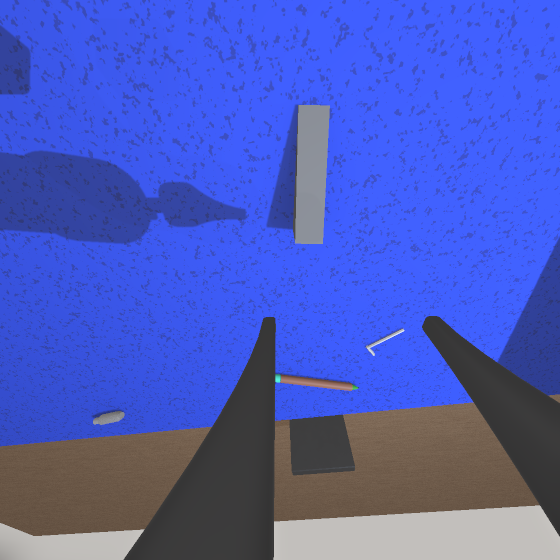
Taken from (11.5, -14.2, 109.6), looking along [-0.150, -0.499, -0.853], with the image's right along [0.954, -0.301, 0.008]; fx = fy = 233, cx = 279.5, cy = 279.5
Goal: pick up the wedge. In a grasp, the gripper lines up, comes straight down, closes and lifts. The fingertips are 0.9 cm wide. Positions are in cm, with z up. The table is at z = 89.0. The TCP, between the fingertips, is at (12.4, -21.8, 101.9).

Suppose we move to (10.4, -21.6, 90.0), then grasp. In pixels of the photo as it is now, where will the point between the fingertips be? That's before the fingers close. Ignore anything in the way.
(291, 234)

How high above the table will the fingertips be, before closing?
1.0 cm

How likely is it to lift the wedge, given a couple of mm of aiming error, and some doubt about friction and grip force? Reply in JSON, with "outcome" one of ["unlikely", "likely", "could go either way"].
{"outcome": "could go either way"}

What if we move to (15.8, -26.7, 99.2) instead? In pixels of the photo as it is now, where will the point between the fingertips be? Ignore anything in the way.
(405, 337)

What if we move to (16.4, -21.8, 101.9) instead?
(446, 300)

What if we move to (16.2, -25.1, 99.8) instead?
(415, 323)

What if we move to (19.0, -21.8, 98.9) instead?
(465, 251)

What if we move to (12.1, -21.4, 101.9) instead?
(341, 316)

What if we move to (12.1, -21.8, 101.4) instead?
(341, 316)

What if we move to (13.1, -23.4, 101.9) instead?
(370, 343)

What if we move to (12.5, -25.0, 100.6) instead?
(353, 347)
